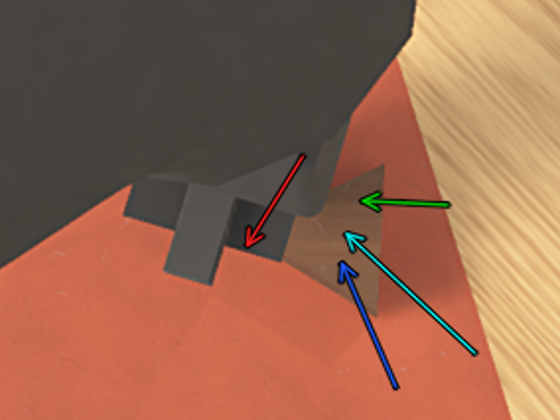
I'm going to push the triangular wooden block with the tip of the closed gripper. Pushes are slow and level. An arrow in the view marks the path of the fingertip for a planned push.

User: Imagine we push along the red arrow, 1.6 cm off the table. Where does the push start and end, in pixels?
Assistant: From [303, 156] to [247, 245]

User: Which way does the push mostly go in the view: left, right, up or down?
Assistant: down

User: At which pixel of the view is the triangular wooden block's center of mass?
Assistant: [336, 240]

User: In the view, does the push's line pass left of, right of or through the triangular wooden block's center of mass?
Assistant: Left of it

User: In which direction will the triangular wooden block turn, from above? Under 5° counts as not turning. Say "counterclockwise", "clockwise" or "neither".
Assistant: counterclockwise
